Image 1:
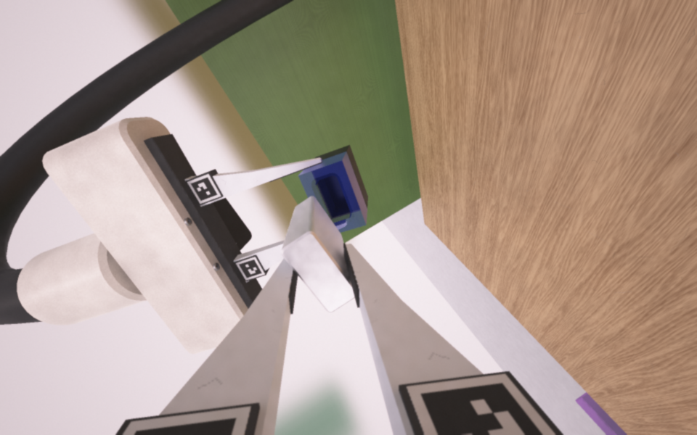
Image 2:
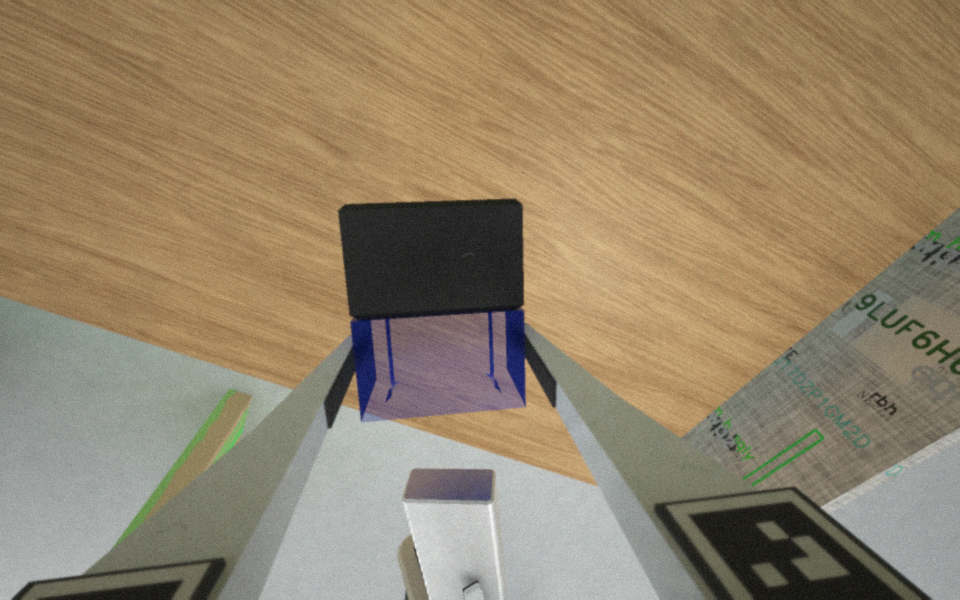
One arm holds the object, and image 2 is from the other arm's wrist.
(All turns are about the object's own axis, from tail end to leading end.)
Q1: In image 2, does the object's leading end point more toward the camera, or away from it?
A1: toward
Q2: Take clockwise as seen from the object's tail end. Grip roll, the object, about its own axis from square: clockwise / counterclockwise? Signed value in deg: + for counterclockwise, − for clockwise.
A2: 31
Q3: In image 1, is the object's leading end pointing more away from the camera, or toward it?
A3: away
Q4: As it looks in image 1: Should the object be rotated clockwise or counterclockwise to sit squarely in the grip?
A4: clockwise
